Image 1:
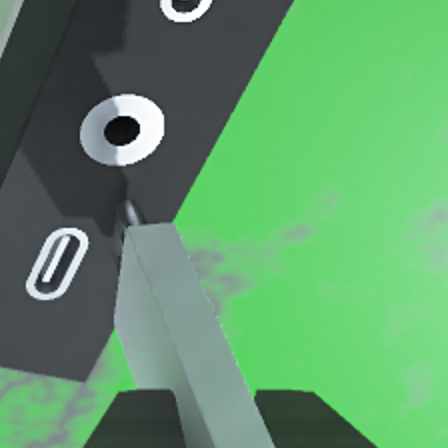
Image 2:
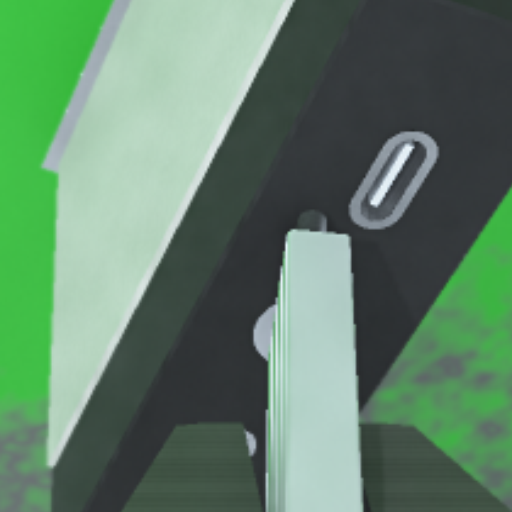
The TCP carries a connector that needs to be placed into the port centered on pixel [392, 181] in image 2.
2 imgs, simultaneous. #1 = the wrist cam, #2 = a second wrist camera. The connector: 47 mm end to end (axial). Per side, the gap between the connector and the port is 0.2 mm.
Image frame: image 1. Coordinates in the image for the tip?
[124, 228]

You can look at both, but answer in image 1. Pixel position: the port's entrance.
[56, 264]

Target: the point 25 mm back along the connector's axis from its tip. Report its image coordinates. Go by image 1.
[193, 399]

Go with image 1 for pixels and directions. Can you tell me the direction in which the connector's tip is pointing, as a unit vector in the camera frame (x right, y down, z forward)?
[-0.16, -0.69, 0.71]

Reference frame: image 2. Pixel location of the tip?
[307, 247]

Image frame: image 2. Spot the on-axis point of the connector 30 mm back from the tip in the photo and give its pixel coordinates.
[310, 477]

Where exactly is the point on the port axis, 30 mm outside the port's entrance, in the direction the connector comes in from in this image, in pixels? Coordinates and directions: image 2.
[448, 415]

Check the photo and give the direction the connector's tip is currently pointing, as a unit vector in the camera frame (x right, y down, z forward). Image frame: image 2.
[0.16, -0.60, 0.78]

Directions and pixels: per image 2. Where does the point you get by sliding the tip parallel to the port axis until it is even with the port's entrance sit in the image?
[305, 235]

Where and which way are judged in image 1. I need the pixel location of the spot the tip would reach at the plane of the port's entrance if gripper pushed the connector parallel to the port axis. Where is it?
[121, 217]

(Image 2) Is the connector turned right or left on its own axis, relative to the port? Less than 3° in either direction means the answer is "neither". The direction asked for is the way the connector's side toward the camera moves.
left

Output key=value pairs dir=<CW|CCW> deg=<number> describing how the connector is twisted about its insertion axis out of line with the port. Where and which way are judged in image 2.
dir=CCW deg=18

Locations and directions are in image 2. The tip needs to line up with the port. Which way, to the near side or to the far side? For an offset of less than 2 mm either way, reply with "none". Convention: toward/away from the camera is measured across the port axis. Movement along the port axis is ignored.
near side

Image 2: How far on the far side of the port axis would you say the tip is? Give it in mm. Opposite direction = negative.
3.9

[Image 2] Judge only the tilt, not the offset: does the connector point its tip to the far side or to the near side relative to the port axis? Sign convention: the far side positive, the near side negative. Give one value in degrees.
3

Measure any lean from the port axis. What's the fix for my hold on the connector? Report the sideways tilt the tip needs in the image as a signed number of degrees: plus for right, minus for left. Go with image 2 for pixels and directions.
-4°

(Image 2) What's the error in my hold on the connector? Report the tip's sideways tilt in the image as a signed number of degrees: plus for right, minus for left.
4°
